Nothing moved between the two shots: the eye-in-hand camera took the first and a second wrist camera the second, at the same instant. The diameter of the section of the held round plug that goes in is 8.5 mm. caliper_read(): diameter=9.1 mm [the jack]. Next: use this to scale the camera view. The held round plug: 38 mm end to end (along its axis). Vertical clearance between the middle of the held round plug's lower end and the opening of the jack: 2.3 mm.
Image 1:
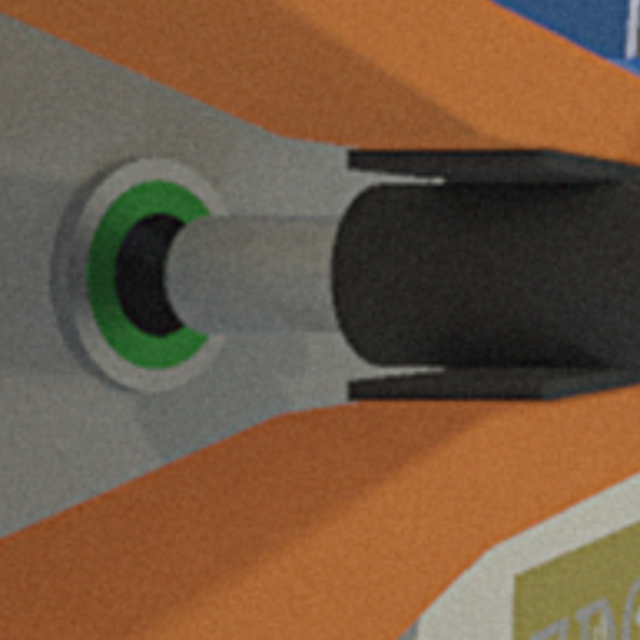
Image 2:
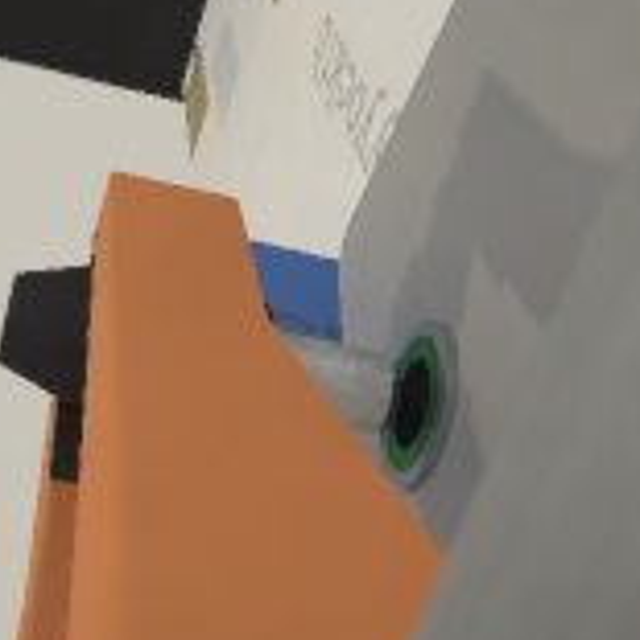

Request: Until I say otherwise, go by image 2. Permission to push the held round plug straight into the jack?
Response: Yes. It's lined up and straight, so slide it straight in.
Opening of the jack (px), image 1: [161, 274]
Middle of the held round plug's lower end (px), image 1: [192, 275]
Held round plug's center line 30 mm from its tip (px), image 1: [608, 275]
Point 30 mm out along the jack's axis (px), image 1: [577, 279]
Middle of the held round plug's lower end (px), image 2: [389, 398]
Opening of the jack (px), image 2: [411, 403]
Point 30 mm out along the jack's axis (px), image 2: [115, 337]
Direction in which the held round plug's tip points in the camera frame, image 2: [0.97, 0.22, 0.10]
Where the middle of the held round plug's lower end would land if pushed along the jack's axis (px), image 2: [412, 403]
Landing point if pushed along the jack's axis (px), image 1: [160, 274]
